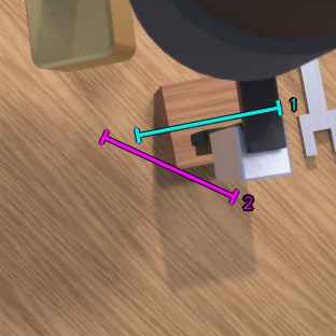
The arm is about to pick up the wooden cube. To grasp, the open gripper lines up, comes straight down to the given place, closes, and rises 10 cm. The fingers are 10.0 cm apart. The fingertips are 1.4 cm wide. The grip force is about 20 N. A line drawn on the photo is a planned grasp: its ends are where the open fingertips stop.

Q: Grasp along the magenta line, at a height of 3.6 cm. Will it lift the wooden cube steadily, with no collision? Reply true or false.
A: false
